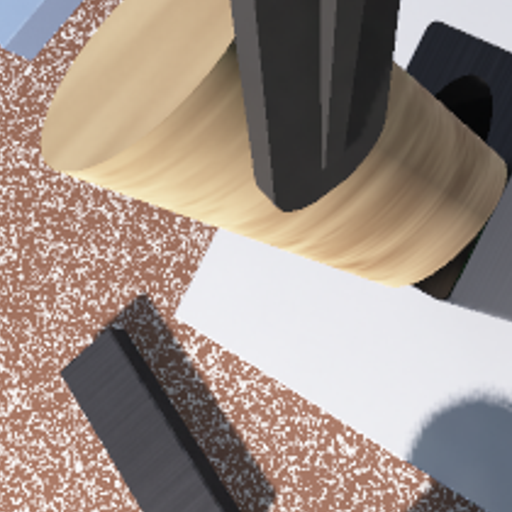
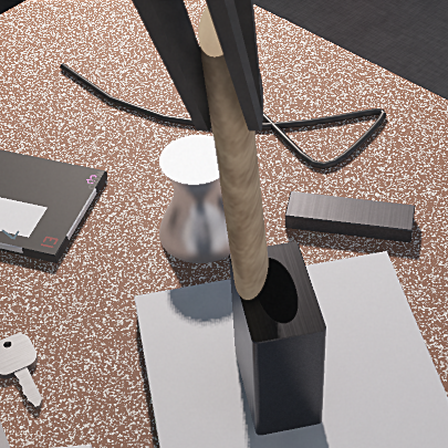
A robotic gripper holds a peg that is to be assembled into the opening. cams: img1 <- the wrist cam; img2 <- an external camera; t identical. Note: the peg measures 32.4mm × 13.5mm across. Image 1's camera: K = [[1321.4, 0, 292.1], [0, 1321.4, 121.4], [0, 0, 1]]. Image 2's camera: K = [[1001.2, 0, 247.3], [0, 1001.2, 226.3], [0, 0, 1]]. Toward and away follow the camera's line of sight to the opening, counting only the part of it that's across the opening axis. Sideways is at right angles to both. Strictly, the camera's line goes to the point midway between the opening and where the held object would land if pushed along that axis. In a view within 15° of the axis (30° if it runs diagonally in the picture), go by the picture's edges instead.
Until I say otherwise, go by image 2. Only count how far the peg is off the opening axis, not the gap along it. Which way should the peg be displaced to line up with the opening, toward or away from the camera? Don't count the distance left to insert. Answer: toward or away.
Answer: toward

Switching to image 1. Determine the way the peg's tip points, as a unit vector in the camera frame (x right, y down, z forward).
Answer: [0.35, 0.21, 0.91]

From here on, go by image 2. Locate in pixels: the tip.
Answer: [251, 267]

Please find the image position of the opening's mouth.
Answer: [276, 289]

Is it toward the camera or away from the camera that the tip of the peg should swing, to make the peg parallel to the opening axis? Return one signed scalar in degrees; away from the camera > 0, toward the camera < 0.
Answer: -2.2

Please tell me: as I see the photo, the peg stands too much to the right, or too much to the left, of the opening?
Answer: Too much to the left

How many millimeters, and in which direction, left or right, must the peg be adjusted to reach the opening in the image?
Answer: 10 mm, right

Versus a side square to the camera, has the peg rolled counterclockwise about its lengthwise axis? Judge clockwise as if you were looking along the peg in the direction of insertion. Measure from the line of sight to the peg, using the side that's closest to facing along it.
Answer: no

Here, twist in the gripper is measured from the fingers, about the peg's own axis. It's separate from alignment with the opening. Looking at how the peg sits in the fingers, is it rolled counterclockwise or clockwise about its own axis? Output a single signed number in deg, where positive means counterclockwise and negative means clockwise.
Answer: 0.0

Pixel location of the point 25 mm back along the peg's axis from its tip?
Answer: [246, 226]

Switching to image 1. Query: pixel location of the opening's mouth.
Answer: [438, 156]

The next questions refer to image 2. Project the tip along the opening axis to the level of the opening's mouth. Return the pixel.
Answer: [251, 273]

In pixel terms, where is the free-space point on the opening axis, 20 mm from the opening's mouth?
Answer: [275, 255]

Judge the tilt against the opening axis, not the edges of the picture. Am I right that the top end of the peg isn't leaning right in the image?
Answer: Yes

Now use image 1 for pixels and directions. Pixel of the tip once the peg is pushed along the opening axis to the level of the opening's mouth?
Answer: [447, 223]

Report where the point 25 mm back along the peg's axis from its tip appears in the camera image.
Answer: [404, 199]

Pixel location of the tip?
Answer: [441, 220]

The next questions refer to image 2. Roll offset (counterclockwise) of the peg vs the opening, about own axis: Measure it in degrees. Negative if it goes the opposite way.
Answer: -17.2

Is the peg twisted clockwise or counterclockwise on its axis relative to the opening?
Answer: clockwise
